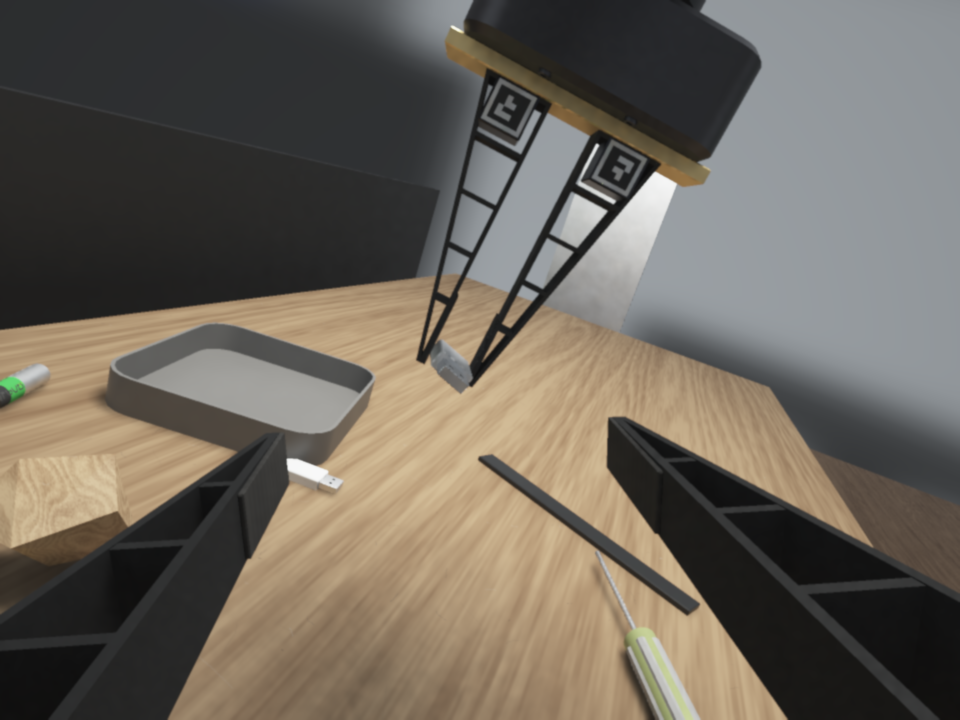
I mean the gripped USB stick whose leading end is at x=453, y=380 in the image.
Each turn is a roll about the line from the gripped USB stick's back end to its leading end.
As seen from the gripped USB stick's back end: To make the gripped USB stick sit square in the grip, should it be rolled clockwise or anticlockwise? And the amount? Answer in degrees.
clockwise, 16°

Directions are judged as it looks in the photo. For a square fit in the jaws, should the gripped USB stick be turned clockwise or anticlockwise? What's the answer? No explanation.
anticlockwise

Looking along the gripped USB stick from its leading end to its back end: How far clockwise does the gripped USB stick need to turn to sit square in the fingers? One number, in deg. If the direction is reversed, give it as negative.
-16

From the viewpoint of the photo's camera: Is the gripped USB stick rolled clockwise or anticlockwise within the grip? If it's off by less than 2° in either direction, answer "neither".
clockwise
